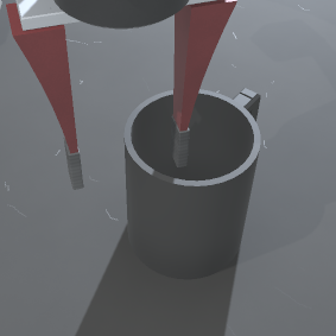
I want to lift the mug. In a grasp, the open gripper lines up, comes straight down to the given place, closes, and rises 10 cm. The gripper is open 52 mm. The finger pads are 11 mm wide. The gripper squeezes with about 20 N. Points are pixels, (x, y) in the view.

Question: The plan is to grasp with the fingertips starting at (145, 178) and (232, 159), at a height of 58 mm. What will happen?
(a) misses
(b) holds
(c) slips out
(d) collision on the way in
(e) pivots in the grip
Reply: d
